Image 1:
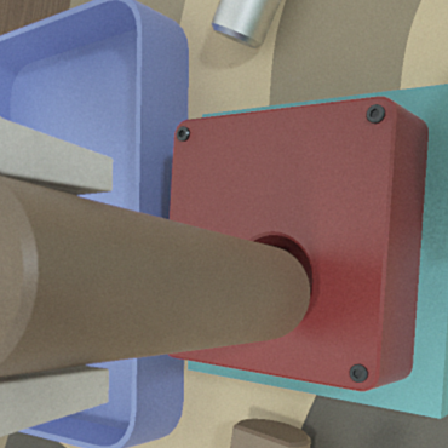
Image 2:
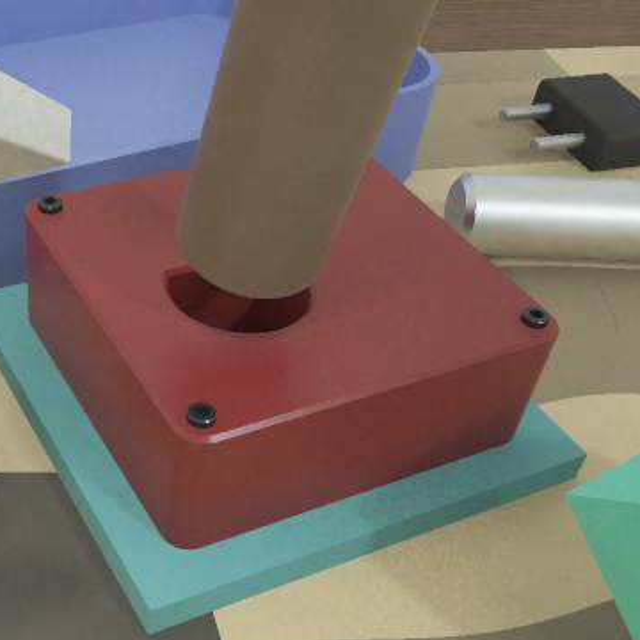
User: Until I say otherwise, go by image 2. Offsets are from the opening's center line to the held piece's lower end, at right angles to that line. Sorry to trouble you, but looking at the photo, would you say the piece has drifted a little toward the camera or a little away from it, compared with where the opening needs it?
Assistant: toward
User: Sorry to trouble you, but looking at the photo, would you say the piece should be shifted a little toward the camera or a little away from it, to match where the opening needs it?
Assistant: away
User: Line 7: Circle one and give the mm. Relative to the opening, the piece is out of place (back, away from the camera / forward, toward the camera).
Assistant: Forward, toward the camera, 8 mm
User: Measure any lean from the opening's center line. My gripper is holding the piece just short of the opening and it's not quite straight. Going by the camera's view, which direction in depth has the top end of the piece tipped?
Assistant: Toward the camera
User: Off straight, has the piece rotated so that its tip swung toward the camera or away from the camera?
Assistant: Away from the camera
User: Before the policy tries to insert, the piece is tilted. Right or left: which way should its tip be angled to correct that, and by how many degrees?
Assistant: Right, 8 degrees
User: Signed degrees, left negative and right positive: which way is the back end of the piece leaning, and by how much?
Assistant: +8°
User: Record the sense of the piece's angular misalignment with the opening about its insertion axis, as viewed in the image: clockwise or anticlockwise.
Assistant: anticlockwise
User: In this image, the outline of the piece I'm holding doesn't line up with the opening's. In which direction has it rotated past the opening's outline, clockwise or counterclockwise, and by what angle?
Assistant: Counterclockwise, 3°.
